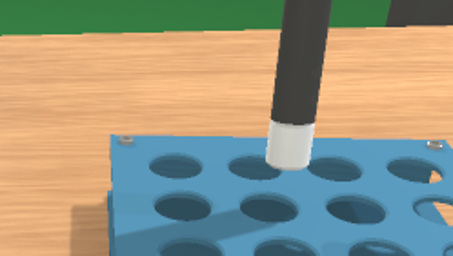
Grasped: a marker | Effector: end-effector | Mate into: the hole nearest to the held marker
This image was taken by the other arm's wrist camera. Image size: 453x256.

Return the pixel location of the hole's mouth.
(269, 206)
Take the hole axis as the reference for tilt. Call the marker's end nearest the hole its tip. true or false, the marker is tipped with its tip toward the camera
true
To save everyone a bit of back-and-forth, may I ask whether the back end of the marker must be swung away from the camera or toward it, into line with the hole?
Toward
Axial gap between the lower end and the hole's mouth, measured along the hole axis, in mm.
14 mm
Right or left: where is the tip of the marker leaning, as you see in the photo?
right
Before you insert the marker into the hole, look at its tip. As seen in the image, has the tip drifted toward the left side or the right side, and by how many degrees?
The right side, 3 degrees
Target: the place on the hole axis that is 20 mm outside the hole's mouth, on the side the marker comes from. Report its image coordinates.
(279, 145)
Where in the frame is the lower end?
(286, 165)
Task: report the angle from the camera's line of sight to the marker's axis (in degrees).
73
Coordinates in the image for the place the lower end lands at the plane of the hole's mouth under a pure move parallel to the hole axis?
(279, 207)
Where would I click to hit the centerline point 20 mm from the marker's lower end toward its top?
(295, 96)
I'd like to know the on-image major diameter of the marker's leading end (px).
36
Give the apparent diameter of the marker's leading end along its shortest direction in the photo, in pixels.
10
